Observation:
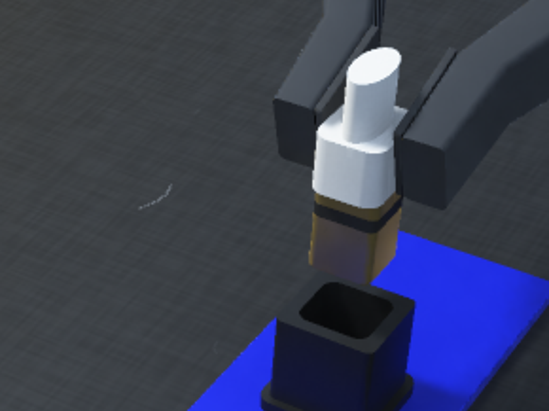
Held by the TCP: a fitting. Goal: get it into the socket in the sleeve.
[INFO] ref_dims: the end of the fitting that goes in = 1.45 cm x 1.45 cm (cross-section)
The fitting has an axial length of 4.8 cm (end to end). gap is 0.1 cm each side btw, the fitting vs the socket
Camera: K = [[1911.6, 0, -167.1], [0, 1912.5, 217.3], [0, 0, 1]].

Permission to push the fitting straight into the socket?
Yes. It's lined up and straight, so push it straight in.
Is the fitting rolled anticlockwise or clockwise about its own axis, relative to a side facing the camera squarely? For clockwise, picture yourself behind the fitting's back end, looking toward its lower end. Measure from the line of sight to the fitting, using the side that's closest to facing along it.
clockwise
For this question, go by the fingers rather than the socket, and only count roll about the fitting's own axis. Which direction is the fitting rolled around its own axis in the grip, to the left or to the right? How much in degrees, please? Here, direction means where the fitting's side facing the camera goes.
0°
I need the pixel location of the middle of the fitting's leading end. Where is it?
(351, 260)
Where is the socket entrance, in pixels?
(346, 309)
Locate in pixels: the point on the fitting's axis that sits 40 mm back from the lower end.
(370, 101)
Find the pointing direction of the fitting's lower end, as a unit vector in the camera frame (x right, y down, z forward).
[0.06, 0.82, 0.56]
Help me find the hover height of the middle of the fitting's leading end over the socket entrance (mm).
13.3 mm
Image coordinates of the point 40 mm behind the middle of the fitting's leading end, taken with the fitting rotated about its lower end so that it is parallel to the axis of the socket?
(370, 101)
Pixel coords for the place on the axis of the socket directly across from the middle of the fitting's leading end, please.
(351, 260)
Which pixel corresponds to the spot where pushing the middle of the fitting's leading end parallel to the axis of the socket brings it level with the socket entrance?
(346, 309)
